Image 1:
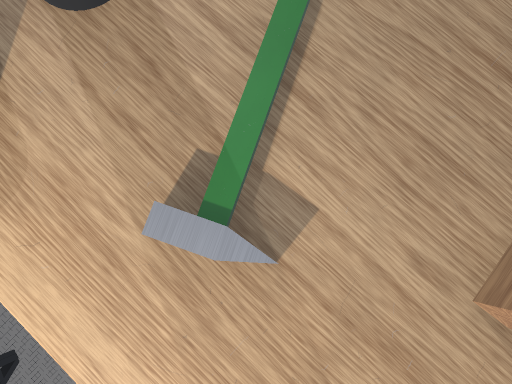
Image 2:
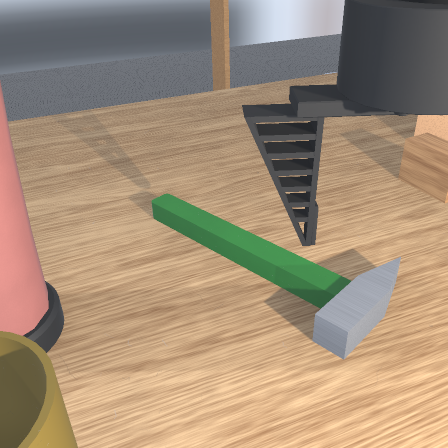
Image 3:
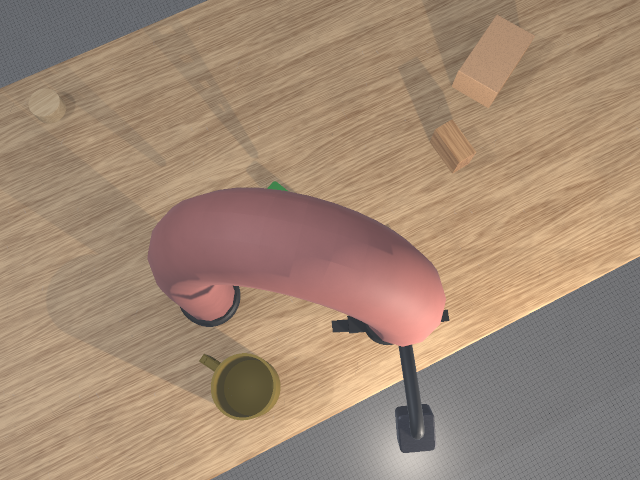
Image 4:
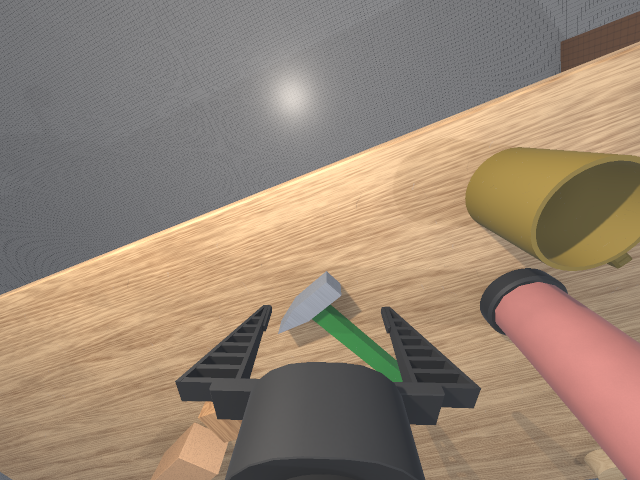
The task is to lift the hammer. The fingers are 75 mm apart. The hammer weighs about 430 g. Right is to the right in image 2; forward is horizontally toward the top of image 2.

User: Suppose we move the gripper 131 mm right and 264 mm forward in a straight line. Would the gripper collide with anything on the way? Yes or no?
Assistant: No
